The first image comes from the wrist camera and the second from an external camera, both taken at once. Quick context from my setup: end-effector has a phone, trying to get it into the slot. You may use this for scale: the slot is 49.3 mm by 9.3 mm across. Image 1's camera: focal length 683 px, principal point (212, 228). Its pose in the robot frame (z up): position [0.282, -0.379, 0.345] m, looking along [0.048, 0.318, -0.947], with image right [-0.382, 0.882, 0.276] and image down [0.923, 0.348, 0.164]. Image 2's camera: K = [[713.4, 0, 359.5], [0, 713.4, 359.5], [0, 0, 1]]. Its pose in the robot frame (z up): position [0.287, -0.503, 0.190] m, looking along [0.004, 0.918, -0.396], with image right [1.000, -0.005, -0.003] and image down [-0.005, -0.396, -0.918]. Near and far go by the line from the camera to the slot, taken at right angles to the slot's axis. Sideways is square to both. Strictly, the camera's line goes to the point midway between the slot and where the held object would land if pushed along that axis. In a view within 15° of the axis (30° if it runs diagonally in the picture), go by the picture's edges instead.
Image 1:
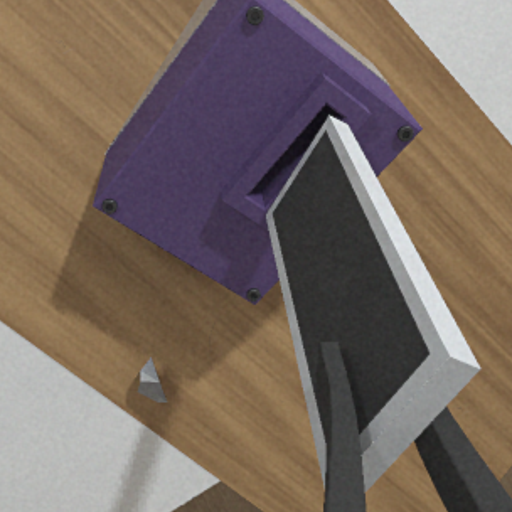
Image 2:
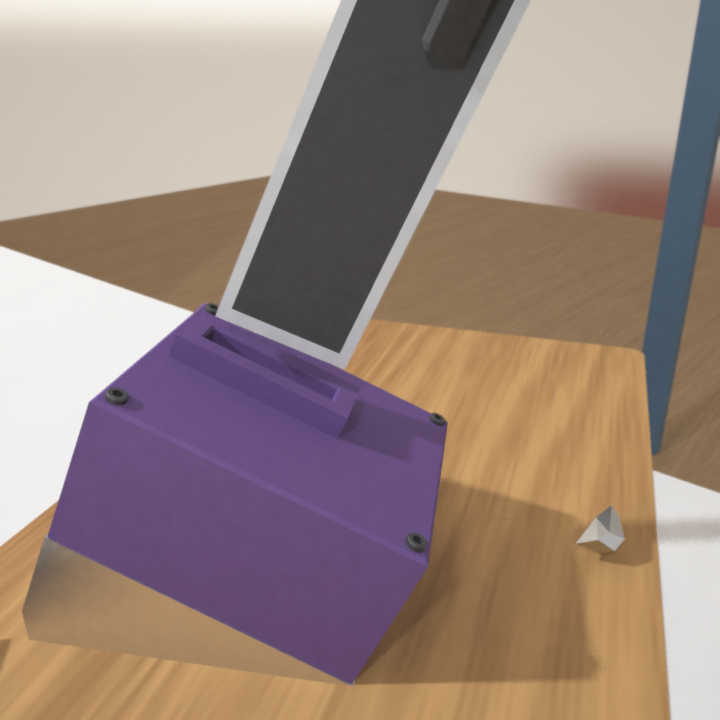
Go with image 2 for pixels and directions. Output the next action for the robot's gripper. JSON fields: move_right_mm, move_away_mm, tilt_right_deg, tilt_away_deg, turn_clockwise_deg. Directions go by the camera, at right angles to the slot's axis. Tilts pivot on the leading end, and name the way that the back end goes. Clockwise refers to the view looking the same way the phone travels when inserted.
{"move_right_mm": 0.2, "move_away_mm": -3.6, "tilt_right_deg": -1, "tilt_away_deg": -1, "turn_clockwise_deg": 10}
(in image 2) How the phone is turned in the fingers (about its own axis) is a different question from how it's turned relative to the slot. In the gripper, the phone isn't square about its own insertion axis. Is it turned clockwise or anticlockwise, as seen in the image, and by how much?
clockwise, 27°
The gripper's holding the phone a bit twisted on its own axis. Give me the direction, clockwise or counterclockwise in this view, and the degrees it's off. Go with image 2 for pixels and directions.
Clockwise, 27°
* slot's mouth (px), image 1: (294, 158)
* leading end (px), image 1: (305, 171)
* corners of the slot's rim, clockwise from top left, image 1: (326, 105), (344, 118), (264, 208), (247, 196)
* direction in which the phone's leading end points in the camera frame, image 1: [-0.04, -0.52, 0.86]
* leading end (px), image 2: (282, 338)
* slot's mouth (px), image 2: (272, 362)
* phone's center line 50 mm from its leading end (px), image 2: (339, 210)
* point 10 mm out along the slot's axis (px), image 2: (282, 339)
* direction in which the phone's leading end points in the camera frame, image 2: [-0.42, 0.81, 0.41]
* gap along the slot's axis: 8 mm
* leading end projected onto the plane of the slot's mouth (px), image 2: (273, 357)
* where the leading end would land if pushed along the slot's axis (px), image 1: (302, 162)
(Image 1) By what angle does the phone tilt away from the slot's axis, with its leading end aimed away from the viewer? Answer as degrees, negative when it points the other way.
-1
